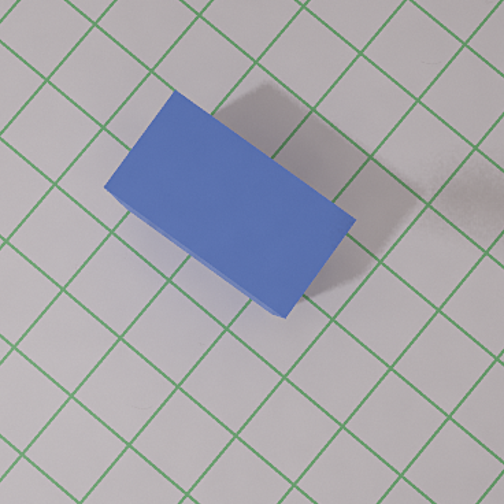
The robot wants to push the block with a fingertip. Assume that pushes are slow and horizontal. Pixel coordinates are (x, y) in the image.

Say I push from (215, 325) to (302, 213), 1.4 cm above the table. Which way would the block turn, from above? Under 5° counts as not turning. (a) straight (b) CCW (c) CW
b
